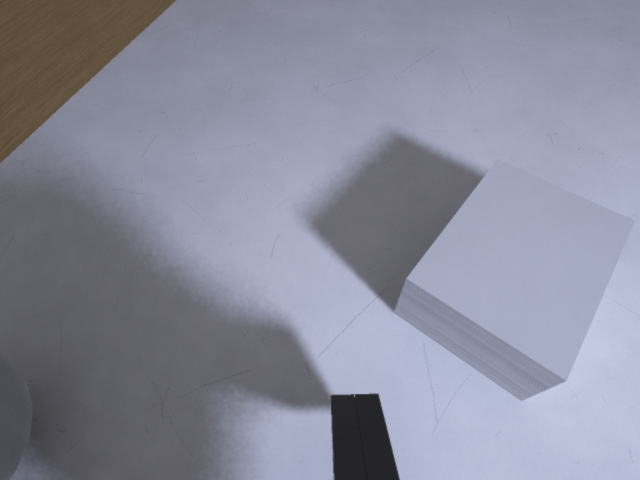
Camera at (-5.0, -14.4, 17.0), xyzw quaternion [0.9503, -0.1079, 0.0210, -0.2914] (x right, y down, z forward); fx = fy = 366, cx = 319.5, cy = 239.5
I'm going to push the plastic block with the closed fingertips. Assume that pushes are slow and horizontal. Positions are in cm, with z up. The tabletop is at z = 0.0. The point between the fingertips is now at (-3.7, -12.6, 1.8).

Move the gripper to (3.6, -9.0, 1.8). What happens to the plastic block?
It slides along with almost no turn.

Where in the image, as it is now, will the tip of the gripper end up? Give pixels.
(489, 293)

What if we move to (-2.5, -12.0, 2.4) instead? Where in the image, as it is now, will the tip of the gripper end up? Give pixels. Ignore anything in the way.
(382, 393)

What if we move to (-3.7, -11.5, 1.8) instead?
(346, 387)

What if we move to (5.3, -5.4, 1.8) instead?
(487, 224)
